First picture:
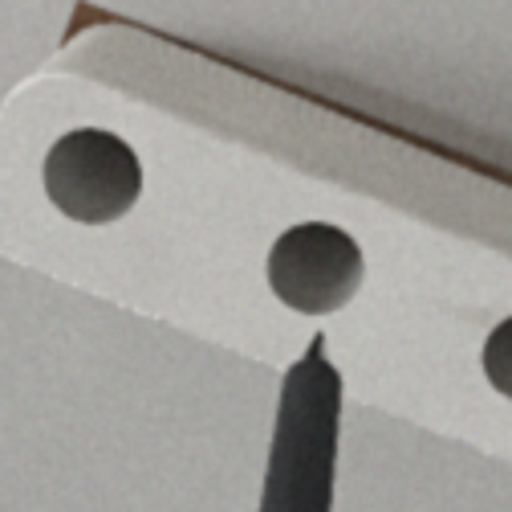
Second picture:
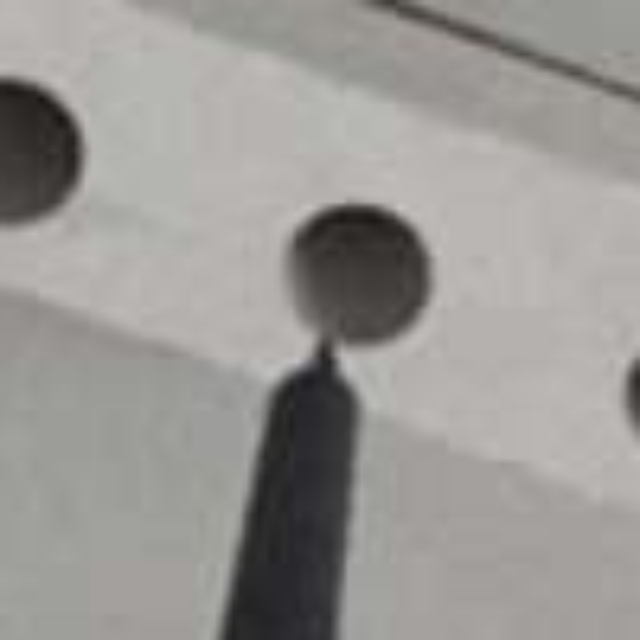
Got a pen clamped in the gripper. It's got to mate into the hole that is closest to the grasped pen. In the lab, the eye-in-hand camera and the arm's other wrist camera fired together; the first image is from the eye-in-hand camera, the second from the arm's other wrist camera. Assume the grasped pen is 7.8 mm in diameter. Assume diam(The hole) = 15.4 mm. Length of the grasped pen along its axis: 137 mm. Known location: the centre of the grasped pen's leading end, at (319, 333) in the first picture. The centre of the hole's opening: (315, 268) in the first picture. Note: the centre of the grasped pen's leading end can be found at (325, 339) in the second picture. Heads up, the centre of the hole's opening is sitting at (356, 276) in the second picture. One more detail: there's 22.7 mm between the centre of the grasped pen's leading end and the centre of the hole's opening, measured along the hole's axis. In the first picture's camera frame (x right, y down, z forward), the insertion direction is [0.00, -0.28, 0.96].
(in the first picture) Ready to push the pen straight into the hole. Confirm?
Yes. It's lined up and straight, so guide it straight in.
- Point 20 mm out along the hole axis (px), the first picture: (308, 316)
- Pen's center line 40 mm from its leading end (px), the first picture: (301, 467)
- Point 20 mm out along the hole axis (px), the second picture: (347, 344)
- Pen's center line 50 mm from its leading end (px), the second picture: (287, 583)
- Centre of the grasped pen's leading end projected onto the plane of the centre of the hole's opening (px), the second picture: (338, 263)
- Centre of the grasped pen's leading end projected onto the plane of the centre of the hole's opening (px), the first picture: (327, 277)
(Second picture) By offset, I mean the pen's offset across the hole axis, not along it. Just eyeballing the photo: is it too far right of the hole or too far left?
It's too far left.
